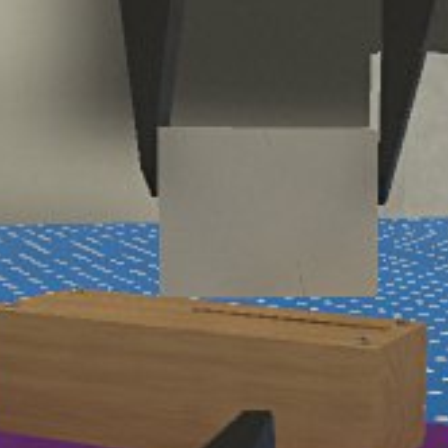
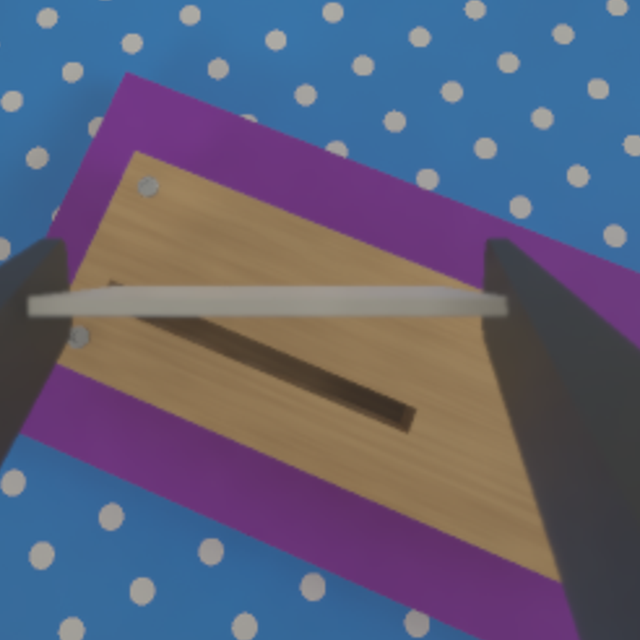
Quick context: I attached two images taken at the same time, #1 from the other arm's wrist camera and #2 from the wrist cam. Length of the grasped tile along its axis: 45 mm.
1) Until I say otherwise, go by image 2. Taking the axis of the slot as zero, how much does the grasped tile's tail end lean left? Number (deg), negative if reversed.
-1.9
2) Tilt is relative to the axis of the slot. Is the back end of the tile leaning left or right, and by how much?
Right, 1.9°
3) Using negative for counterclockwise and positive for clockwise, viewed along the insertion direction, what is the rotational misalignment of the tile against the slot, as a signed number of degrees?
-21.9°
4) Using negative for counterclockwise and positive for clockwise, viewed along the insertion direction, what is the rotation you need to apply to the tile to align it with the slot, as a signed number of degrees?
+21.9°
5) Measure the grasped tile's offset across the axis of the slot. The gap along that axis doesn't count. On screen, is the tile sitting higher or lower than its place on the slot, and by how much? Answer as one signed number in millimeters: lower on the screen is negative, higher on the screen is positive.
+11 mm
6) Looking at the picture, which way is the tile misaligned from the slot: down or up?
Up
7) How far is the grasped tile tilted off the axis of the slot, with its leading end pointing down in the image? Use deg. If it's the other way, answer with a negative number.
-4.9
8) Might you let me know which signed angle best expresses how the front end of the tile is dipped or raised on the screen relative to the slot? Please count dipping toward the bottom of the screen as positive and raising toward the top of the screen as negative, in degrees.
-4.9°
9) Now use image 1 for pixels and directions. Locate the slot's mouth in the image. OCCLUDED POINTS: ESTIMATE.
[288, 319]
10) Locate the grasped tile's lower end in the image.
[269, 297]
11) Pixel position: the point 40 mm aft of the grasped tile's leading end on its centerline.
[268, 148]
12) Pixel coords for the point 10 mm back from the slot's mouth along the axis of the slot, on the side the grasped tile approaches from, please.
[289, 283]
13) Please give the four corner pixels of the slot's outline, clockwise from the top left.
[189, 310], [197, 308], [392, 328], [386, 330]
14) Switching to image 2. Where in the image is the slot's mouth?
[255, 354]
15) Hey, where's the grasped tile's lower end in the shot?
[279, 293]
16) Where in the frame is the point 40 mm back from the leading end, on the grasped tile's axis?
[271, 304]
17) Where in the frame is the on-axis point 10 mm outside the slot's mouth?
[250, 356]
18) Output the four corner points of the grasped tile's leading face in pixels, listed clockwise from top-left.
[114, 286], [442, 286], [443, 299], [113, 299]
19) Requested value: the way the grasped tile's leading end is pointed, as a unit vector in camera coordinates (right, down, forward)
[-0.03, 0.19, 0.98]
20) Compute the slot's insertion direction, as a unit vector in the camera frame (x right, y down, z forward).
[0.00, 0.27, 0.96]
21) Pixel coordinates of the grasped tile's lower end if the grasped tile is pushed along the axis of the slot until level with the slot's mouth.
[281, 295]
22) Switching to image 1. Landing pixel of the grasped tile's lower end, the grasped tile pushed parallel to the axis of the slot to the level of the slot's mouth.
[268, 325]
